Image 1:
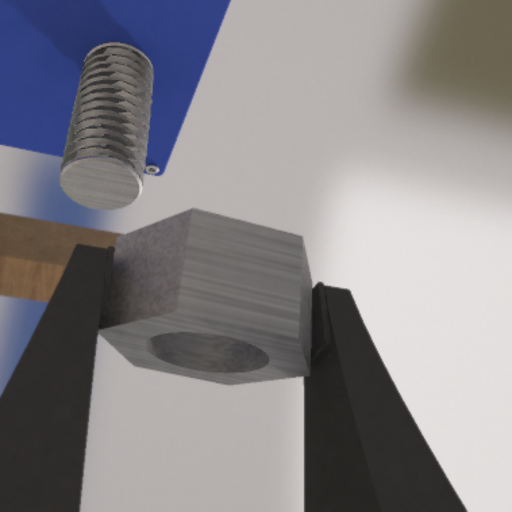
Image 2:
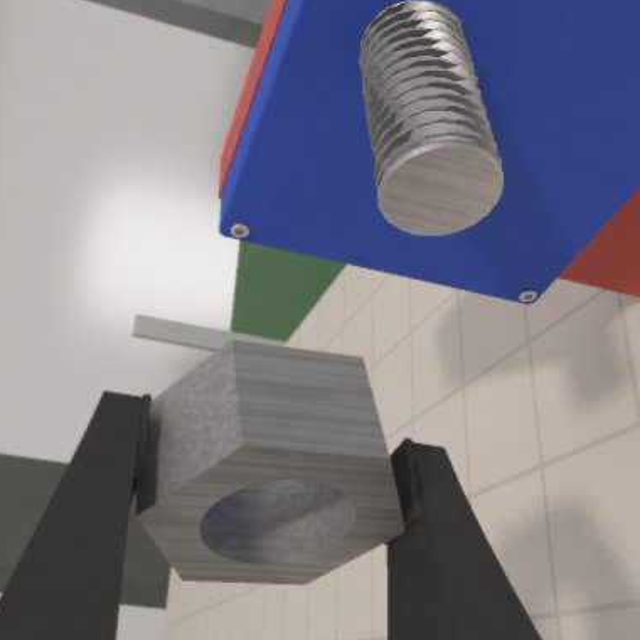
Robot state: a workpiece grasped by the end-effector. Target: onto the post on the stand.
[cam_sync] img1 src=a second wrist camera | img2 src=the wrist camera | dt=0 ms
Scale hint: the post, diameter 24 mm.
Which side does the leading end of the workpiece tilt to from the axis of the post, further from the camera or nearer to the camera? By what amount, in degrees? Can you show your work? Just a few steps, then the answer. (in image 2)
If it were straight, the workpiece would be seen about 59° from end-on
It's seen about 53° from end-on
Its tail end leans 59 - 53 = 6° nearer to the camera, so its leading end points further from the camera
Final answer: 6° further

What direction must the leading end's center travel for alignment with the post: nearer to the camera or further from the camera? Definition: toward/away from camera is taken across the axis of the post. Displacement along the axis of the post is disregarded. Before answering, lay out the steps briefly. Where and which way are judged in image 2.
Image 2: leading end at (264, 421), post at (440, 194)
Image 1: leading end at (218, 260), post at (100, 186)
Let g be the gap along the axis, d the offset away from image 2's camera, and s the offset to the right in image 2
s ≈ -35.2 mm
In image 2 it looks 31.6 mm out along the axis: 0.68 g + 0.72 d + 0.13 s = 31.6
In image 1 it looks 11.9 mm out along the axis: 0.79 g - 0.57 d + 0.23 s = 11.9
Solving: g = 36.6 mm, d = 15.7 mm
Final answer: nearer

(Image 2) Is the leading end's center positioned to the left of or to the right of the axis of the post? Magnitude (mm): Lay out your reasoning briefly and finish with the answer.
Leading end at (264, 421), post at (440, 194)
Gap along the axis ≈ 36.7 mm
Pushed straight on, it lands at (266, 268)
Its miss has a component of 179.9 px to the left
Scale that way ≈ 5.12 px/mm
Offset = 179.9 / 5.12 = 35.1 mm
Final answer: 35.1 mm left

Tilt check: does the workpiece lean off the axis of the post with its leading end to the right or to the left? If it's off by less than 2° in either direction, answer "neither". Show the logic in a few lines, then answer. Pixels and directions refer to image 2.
Leading end at (264, 421)
20 mm back along its center line: (277, 522)
If it were straight, that would be at (263, 529)
The difference has a component of 16.2 px to the right
At about 6.26 px/mm, that's 16.2 / 6.26 = 2.6 mm
Its tail end leans asin(2.6 / 20) = 7° that way, so its leading end points to the left
Final answer: left
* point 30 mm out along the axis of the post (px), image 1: (86, 280)
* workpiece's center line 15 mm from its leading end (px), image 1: (210, 327)
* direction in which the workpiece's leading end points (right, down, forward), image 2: [-0.12, -0.70, 0.71]
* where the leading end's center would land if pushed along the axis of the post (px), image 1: (217, 136)

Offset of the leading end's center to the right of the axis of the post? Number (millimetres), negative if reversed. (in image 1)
29.8

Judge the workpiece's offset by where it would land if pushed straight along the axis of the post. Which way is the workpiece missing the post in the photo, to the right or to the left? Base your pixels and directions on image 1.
It's missing it to the right.
